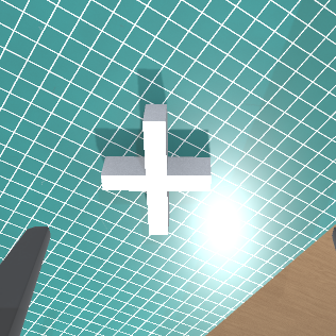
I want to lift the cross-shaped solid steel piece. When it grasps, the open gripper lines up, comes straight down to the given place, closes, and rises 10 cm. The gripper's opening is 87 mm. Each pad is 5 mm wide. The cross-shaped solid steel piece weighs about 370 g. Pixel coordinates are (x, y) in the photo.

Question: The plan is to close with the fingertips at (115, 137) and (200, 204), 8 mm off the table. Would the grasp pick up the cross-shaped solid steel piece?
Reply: Yes.
